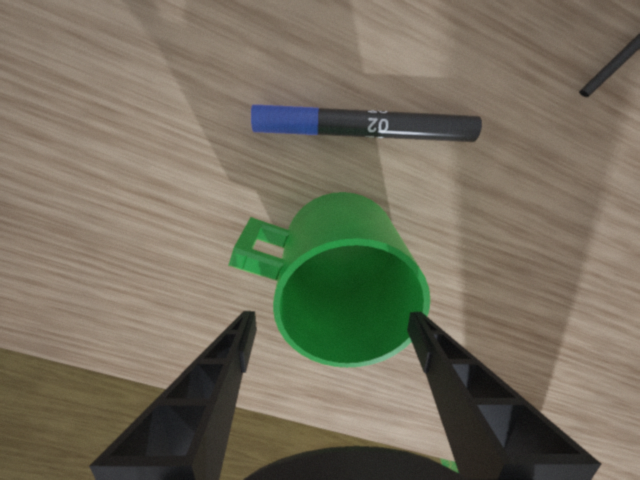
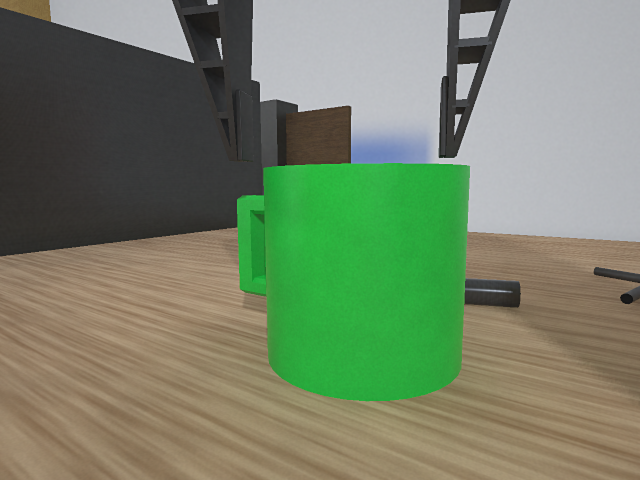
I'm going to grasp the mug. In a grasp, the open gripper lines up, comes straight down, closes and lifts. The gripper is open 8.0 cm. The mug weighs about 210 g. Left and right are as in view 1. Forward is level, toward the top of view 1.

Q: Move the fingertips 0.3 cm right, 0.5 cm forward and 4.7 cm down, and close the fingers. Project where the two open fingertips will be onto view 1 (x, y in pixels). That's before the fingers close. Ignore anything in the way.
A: [273, 266] and [394, 267]

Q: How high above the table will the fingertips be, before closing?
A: 3.7 cm

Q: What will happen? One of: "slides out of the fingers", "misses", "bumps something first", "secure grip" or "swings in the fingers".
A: bumps something first

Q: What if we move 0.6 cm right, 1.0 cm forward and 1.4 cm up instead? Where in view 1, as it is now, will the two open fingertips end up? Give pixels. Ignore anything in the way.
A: [261, 321] and [431, 322]

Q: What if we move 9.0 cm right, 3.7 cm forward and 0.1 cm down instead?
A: [438, 255] and [601, 256]

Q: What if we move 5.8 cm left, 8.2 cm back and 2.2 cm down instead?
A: [188, 394] and [303, 394]

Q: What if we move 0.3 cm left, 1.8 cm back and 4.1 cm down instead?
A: [264, 301] and [383, 301]
